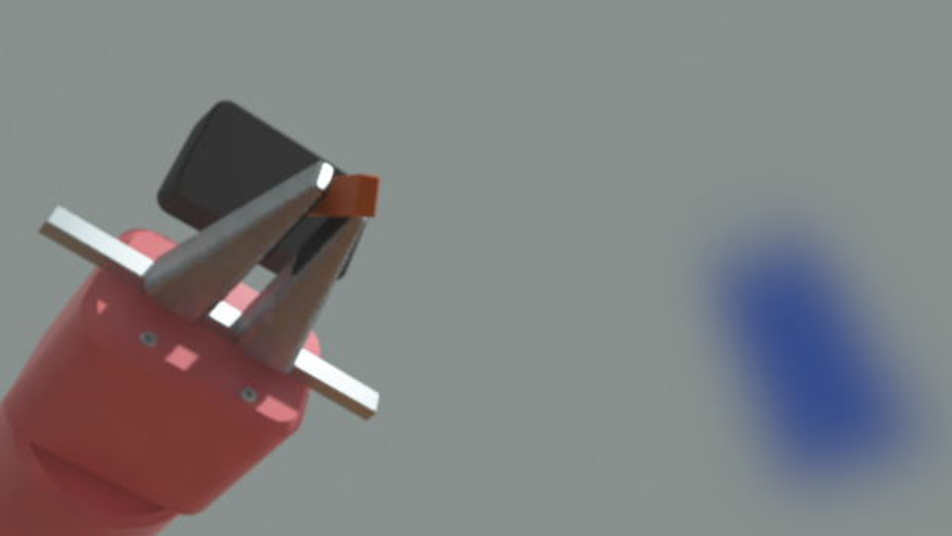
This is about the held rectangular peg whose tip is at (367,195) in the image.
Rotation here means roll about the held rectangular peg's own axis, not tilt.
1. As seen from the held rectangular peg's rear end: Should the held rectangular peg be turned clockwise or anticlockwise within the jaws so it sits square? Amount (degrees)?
Anticlockwise, 25 degrees

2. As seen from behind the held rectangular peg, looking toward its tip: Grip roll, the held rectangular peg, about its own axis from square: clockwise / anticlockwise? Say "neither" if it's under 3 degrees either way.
Clockwise
